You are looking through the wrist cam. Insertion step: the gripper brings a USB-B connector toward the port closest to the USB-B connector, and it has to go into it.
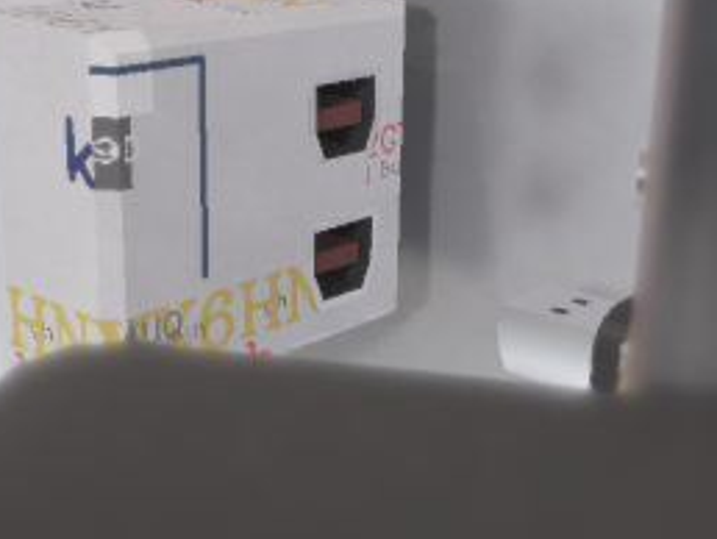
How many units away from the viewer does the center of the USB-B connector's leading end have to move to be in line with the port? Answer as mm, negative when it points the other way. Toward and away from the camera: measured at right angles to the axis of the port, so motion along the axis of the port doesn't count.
-0.6
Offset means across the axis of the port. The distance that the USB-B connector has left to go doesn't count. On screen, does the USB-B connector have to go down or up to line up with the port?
Up
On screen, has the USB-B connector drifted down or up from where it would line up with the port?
Down
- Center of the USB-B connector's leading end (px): [521, 327]
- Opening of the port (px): [343, 259]
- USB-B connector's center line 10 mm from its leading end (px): [605, 352]
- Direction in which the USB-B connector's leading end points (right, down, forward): [-0.87, -0.24, 0.43]
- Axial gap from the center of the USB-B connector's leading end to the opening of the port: 23.6 mm
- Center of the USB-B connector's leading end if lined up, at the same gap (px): [522, 316]
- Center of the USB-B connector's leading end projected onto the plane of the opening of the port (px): [343, 269]
